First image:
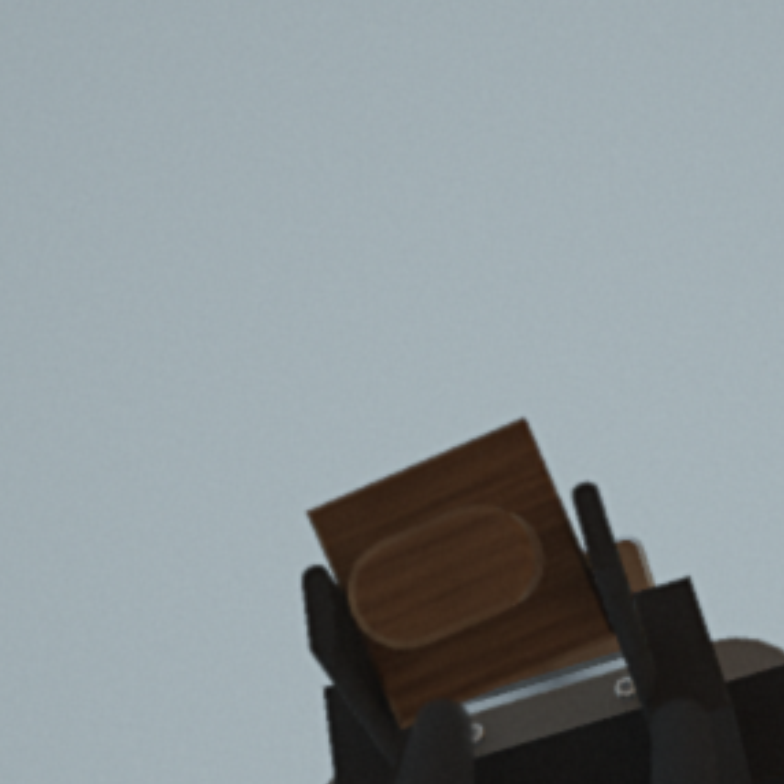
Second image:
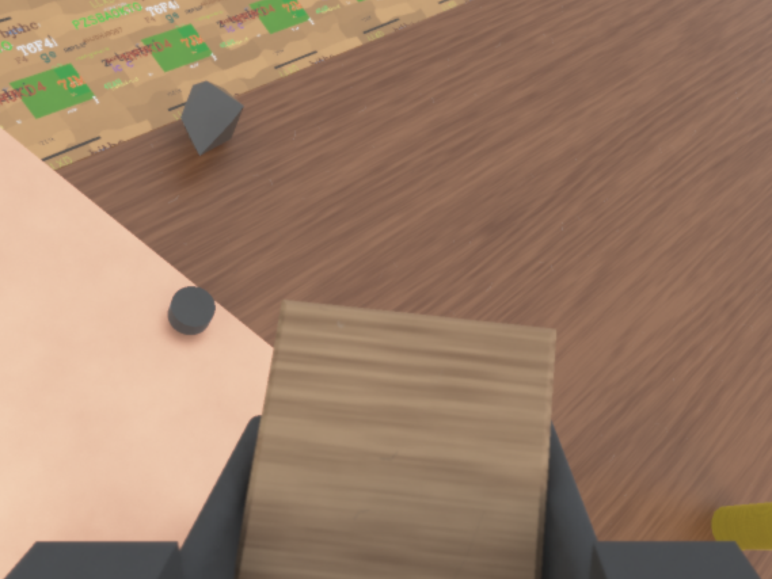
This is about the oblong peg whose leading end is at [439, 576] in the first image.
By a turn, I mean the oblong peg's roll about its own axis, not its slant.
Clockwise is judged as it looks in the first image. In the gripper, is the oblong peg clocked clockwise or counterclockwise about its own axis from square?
Counterclockwise
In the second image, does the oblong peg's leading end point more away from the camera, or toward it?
Away
